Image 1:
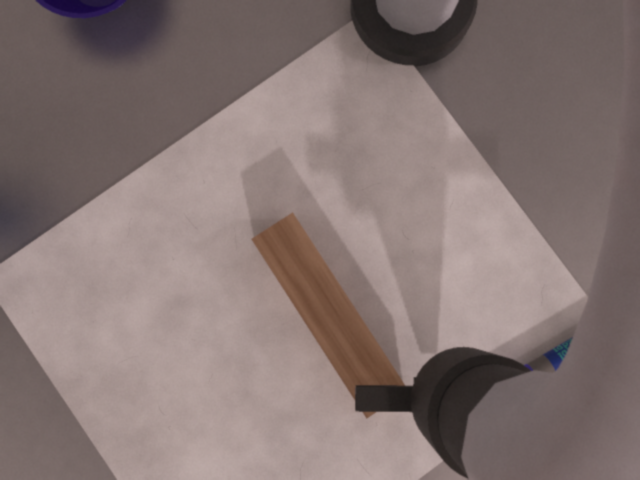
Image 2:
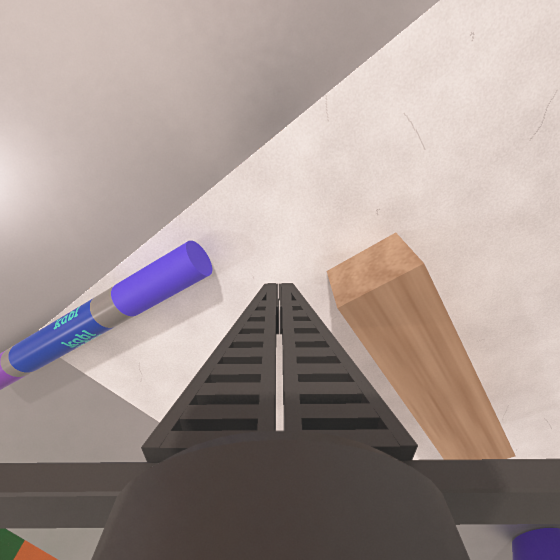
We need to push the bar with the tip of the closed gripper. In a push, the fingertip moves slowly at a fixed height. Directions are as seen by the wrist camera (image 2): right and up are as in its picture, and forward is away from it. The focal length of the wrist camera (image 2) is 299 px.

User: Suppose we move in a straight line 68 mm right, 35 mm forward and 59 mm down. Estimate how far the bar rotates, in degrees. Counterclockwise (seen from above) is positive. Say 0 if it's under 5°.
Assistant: 0

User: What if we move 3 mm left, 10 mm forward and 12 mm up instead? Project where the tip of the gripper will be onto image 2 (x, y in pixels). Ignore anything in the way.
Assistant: (272, 267)
